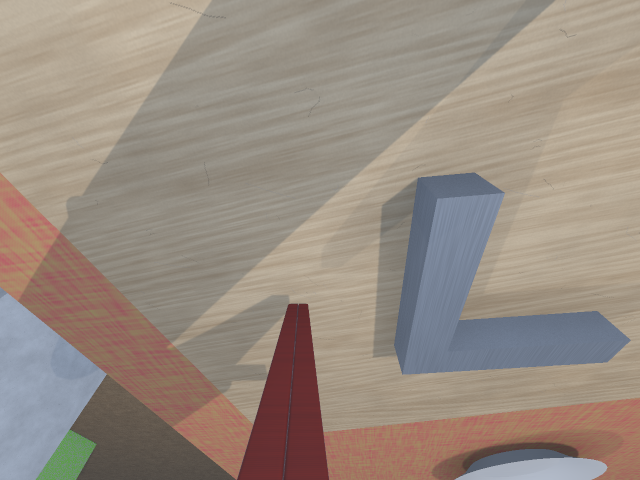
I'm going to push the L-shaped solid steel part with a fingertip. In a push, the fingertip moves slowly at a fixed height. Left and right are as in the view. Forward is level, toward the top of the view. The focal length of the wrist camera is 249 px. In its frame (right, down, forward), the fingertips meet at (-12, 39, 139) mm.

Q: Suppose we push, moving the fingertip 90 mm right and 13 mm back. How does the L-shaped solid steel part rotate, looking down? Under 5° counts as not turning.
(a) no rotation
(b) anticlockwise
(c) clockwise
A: a
